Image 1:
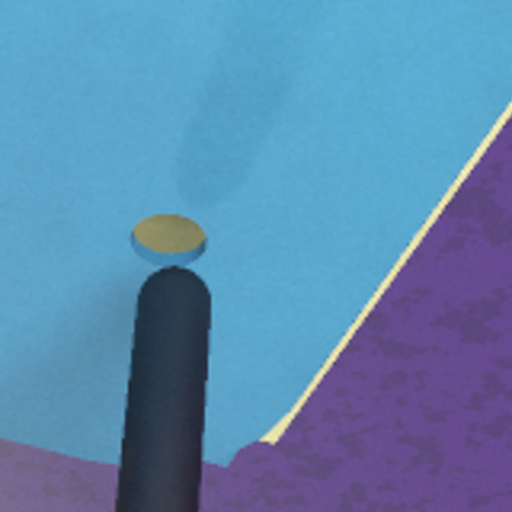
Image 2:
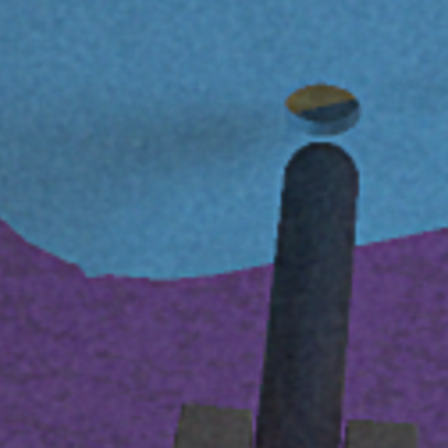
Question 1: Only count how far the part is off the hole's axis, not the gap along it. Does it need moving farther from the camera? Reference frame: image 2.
No.
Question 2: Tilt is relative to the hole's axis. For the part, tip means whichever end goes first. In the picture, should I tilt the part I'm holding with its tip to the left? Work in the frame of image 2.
Yes
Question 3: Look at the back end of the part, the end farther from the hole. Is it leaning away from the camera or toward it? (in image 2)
Away
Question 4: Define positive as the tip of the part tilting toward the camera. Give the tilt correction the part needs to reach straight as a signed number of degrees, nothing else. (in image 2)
-2
